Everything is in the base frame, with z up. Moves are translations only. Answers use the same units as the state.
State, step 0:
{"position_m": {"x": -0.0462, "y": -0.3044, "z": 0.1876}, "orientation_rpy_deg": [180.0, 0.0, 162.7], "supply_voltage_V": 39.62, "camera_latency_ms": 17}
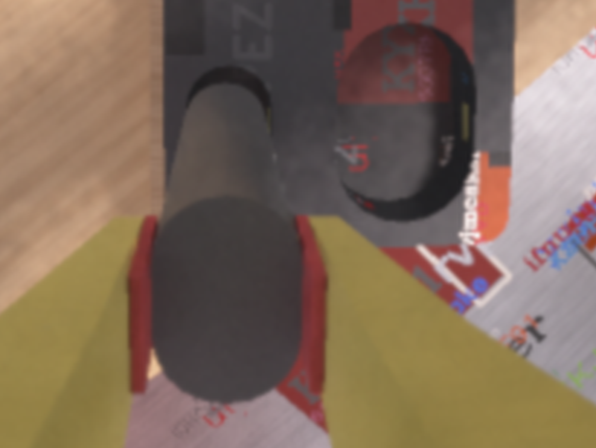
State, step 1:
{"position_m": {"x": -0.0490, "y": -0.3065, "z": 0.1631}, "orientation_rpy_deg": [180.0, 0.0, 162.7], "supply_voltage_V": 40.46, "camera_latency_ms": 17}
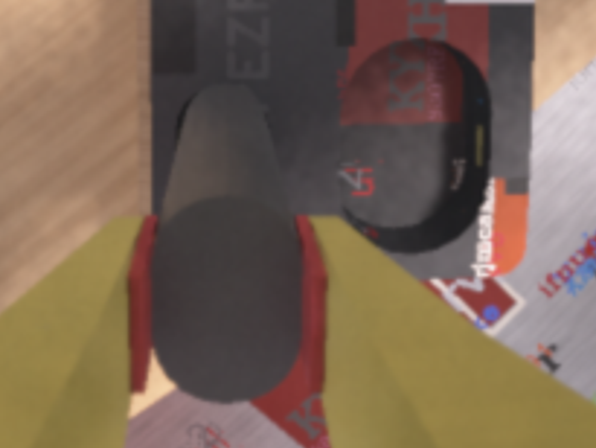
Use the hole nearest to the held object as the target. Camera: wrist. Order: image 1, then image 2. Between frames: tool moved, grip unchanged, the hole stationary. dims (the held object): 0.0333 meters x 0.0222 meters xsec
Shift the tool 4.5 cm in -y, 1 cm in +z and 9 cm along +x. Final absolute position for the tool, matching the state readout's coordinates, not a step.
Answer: {"x": 0.0410, "y": -0.3515, "z": 0.1731}

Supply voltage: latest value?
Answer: 40.46 V
